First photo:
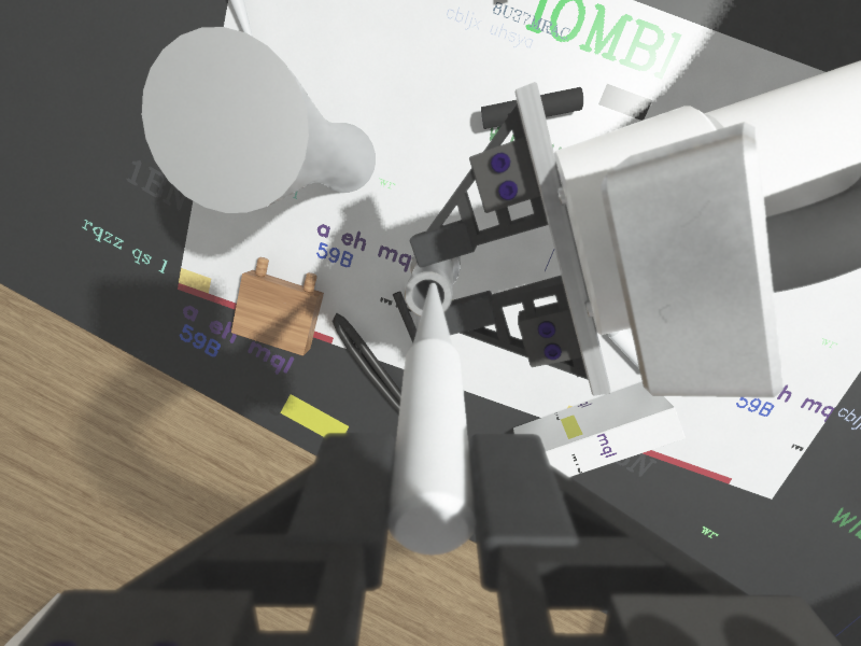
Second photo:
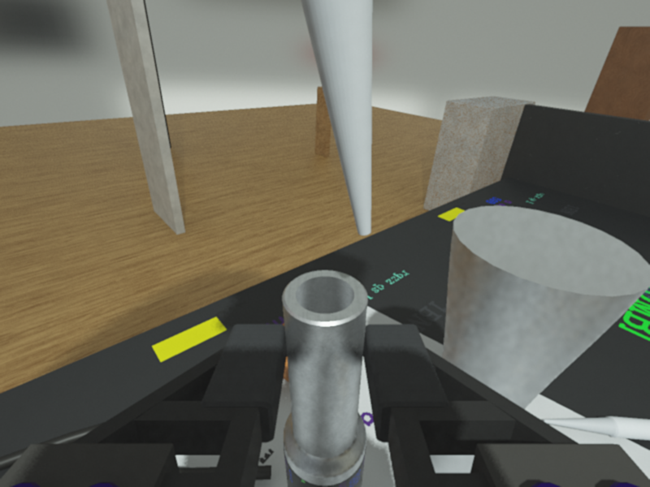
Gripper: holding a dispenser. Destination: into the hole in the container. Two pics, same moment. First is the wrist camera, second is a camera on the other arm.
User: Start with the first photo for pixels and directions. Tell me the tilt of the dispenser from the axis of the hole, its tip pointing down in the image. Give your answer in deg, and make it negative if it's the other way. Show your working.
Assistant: Tip at [432, 286]
50 mm back along its center line: [432, 394]
If it were straight, that would be at [417, 355]
The difference has a component of 39.6 px down in the image
At about 5.15 px/mm, that's 39.6 / 5.15 = 7.7 mm
Its rear end leans asin(7.7 / 50) = 9° that way, so its tip points up in the image
Final answer: -9
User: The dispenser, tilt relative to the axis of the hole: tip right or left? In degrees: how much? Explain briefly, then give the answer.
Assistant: Tip at [432, 286]
50 mm back along its center line: [432, 394]
If it were straight, that would be at [417, 355]
The difference has a component of 14.7 px right
At about 5.65 px/mm, that's 14.7 / 5.65 = 2.6 mm
Its rear end leans asin(2.6 / 50) = 3° that way, so its tip points left
Final answer: left, 3 degrees
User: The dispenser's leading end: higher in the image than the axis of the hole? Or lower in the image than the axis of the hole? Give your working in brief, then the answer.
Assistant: Tip at [432, 286], hole at [428, 295]
Gap along the axis ≈ 14.9 mm
Pushed straight in, it lands at [435, 274]
Its miss has a component of 21.0 px up in the image
Scale that way ≈ 3.11 px/mm
Offset = 21.0 / 3.11 = 6.8 mm
Final answer: higher
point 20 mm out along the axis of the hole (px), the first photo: [423, 314]
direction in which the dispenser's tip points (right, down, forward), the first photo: [0.01, -0.46, 0.89]
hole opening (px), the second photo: [325, 293]
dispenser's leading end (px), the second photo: [364, 232]
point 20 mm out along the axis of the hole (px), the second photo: [325, 187]
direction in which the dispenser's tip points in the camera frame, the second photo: [0.16, 0.85, 0.50]
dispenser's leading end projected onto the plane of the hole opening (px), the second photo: [358, 310]
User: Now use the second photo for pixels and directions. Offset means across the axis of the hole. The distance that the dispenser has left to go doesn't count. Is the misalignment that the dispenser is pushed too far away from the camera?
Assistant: No
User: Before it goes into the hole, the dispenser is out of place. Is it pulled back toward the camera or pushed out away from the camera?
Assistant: Pulled back
